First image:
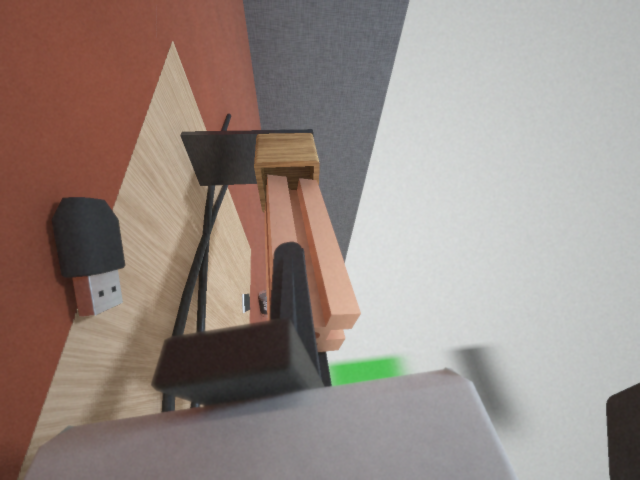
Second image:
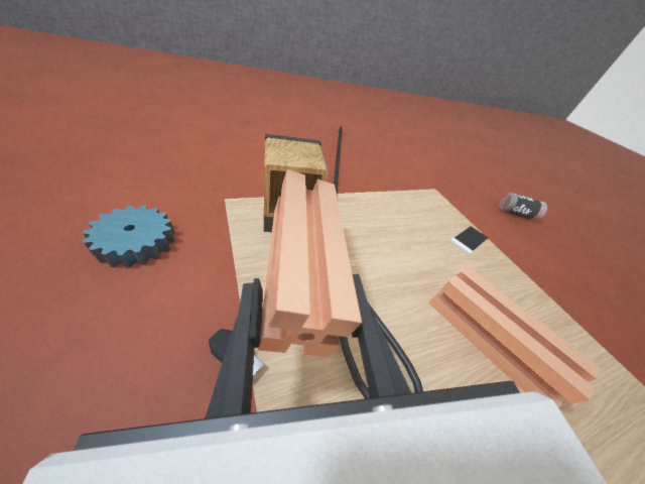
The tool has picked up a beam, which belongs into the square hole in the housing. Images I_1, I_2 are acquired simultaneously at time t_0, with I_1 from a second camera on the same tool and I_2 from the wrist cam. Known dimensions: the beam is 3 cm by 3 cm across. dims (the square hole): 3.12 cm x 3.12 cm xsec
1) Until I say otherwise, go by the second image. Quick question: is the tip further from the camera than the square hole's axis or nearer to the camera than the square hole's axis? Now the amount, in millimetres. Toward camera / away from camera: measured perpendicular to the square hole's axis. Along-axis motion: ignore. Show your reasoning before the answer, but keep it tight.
The second image: tip at (303, 197), square hole at (294, 194)
The first image: tip at (289, 198), square hole at (288, 189)
Let g be the gap along the axis, d the offset away from the second image's camera, and s the offset to the right in the second image
s ≈ 5.5 mm
In the second image it looks 2.3 mm out along the axis: 0.57 g + 0.82 d - 0.02 s = 2.3
In the first image it looks -0.1 mm across the axis (right is positive): -0.98 d + 0.21 s = -0.1
Solving: g = 2.4 mm, d = 1.3 mm
Final answer: further, 1.3 mm
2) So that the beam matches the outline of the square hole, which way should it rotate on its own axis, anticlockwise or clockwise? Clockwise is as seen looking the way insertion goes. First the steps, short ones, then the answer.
Across its tip, its midline runs from (280, 190) to (325, 204)
Matched to the square hole, that would run from (279, 194) to (326, 200)
So it's rolled about 11° clockwise
Final answer: anticlockwise
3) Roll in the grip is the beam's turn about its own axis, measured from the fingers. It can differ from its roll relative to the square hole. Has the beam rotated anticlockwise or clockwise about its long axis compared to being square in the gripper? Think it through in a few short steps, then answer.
Across its tip, its midline runs from (280, 190) to (325, 204)
Square in the fingers, that would run from (279, 198) to (326, 196)
So it's rolled about 21° clockwise
Final answer: clockwise
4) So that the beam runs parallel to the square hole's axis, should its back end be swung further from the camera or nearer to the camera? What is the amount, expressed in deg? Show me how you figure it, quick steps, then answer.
If it were straight, the beam would be seen about 36° from end-on
It's seen about 32° from end-on
Its back end leans 36 - 32 = 4° nearer to the camera, so its tip points further from the camera
Final answer: further, 4 deg
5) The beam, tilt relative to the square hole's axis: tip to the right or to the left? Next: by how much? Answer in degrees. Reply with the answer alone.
right, 4 deg
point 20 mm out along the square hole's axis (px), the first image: (290, 209)
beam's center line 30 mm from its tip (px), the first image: (294, 228)
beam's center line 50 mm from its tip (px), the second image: (304, 252)
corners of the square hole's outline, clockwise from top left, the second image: (270, 170), (322, 174), (314, 215), (268, 212)
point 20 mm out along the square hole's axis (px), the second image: (296, 214)
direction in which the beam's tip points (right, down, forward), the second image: [-0.06, -0.71, 0.71]
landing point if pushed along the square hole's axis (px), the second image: (303, 195)
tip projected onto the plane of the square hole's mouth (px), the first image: (289, 196)
